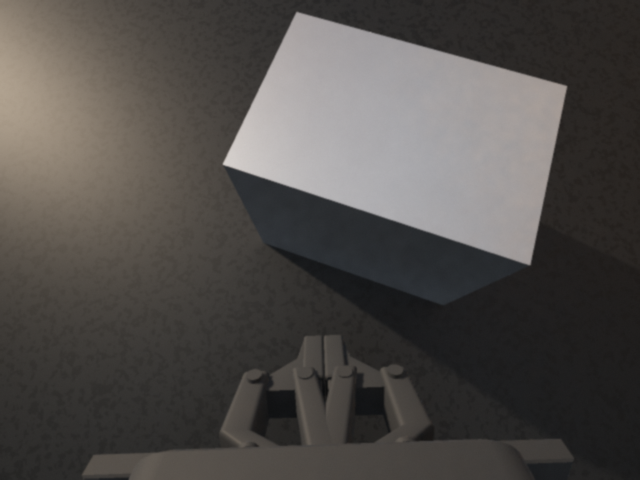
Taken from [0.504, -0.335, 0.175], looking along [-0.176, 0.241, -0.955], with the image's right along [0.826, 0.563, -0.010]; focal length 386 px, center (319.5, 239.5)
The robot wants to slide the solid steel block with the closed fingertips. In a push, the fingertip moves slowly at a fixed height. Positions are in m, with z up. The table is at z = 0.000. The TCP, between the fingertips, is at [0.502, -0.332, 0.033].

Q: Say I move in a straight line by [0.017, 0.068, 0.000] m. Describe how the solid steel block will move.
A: It slides, and turns counterclockwise by about 30° (seen from above).

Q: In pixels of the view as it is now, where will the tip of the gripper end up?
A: [457, 225]
